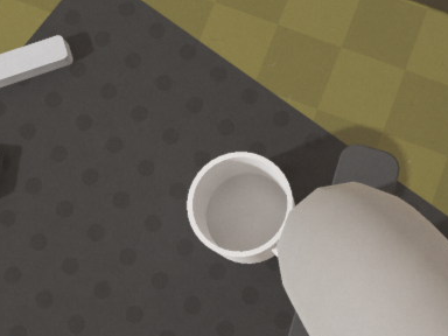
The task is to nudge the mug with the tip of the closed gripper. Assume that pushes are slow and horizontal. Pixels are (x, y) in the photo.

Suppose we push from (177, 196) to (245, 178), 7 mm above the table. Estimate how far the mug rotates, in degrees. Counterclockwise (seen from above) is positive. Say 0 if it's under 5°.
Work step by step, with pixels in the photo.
In the photo, it goes mostly right.
The center of mass is at (251, 217).
The push's line passes above the center of mass.
Pushing right, above the center of mass, turns it clockwise.
Answer: -30
